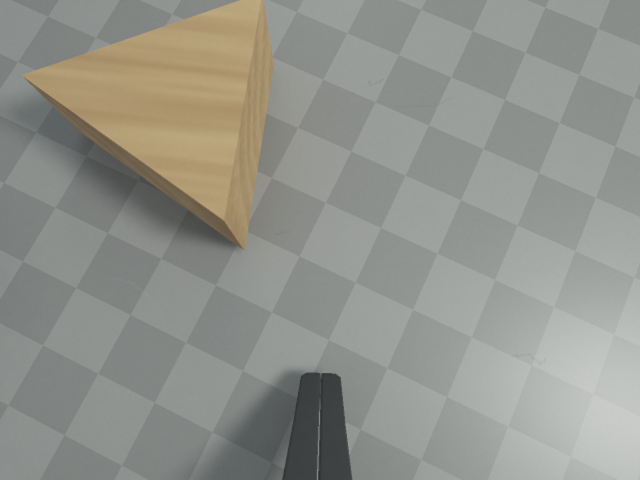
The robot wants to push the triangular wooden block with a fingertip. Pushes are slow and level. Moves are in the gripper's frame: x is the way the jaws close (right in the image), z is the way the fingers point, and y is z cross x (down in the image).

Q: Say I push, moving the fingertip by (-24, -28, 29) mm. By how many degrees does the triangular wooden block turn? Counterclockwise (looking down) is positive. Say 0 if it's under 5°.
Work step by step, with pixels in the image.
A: The push goes from (320, 378) to (226, 199).
In the image, it goes mostly up.
The center of mass is at (186, 122). Projected to the push's height, it's at (196, 140).
The push's line passes through the center of mass.
Pushing up, through the center of mass, slides it with almost no turn.
Answer: 0

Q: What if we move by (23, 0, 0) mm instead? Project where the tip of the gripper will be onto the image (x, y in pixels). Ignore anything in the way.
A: (425, 382)
